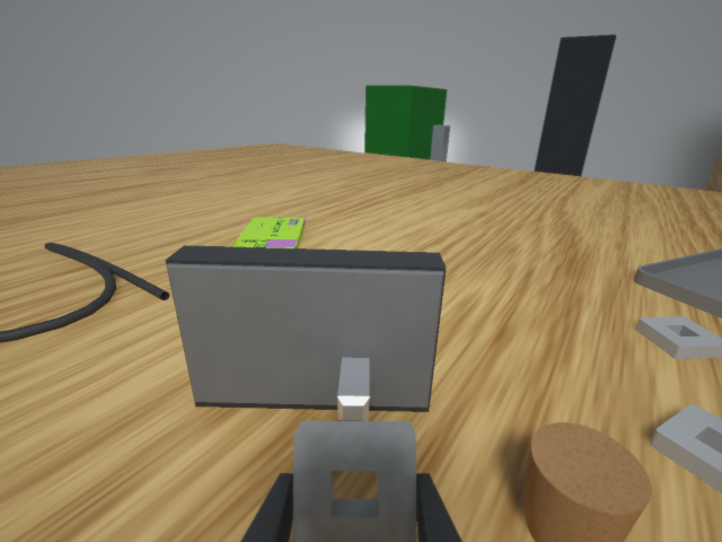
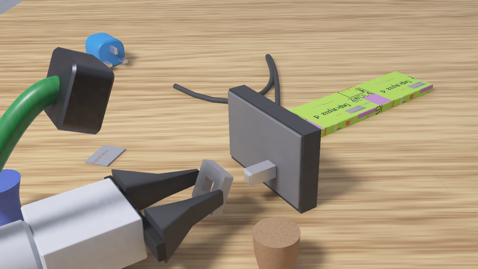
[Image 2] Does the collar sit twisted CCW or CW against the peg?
It sits twisted 2° CCW.
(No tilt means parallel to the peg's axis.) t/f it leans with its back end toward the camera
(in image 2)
true
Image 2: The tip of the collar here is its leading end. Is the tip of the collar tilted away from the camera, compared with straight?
Yes
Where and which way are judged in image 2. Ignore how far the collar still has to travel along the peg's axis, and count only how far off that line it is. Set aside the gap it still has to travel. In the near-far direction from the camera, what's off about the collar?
It's too near the camera.
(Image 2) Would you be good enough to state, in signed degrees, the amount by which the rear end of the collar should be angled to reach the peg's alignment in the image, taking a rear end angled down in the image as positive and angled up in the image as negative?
+19°
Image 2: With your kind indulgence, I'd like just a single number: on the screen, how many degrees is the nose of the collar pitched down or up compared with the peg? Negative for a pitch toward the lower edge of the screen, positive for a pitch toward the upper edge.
-19°
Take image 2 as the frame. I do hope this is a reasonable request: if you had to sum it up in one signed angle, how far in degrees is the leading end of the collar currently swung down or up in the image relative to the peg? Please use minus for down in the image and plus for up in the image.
-19°
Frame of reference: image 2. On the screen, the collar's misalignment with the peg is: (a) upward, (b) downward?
(a) upward
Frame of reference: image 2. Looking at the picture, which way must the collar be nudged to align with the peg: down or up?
Down
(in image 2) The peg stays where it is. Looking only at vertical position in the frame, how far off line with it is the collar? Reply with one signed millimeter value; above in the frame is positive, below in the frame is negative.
+1.4 mm
